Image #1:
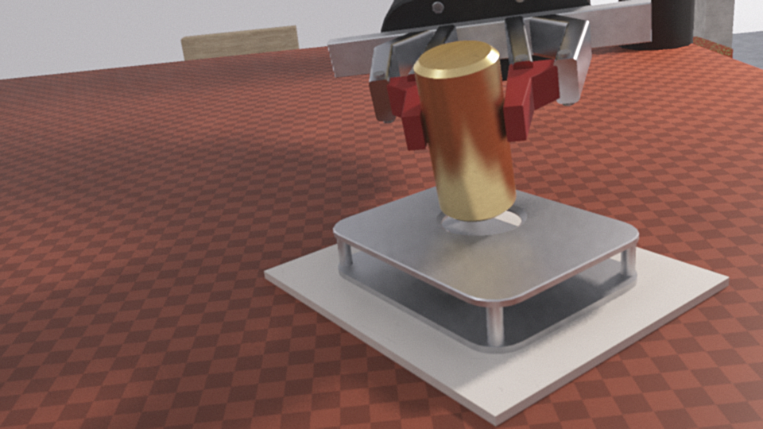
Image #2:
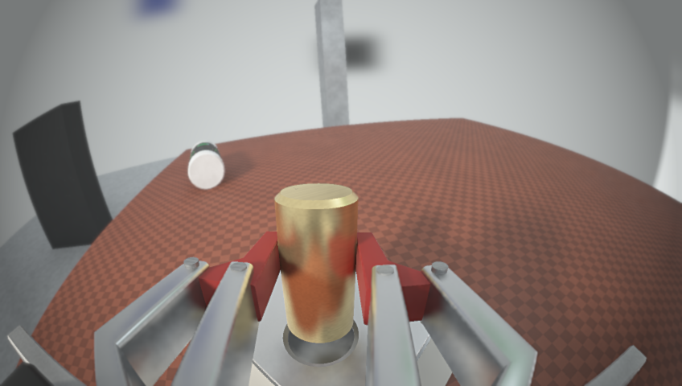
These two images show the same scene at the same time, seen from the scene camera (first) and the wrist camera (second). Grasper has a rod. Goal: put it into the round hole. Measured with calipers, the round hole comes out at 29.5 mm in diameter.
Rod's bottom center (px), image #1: [478, 203]
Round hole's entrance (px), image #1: [481, 217]
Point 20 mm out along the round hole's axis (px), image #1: [478, 166]
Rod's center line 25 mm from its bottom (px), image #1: [468, 143]
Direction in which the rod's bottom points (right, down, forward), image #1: [0.20, 0.83, 0.52]
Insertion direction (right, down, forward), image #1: [0.09, 0.93, 0.37]
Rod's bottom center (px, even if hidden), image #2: [320, 322]
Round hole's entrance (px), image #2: [320, 334]
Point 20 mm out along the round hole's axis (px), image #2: [314, 307]
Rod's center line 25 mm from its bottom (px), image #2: [318, 275]
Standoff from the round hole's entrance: 6 mm
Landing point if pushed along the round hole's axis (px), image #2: [321, 330]
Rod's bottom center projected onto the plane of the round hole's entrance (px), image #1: [479, 219]

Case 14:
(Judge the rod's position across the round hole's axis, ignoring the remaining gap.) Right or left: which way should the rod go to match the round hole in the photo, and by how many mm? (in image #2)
Left, 1 mm

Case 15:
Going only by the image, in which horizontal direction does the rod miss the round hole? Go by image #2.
Rightward

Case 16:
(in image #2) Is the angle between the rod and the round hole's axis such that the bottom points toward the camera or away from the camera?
Toward

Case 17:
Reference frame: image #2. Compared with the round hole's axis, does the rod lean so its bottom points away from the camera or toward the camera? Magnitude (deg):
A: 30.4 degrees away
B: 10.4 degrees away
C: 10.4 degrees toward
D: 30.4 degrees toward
C

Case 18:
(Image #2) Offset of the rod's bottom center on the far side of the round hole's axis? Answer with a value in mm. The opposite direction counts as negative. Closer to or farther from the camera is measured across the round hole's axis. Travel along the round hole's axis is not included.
2

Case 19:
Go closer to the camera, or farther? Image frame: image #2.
Closer.

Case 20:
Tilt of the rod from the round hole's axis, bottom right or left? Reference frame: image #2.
Left

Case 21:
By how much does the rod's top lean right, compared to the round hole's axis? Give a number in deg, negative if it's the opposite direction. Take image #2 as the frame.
5.7
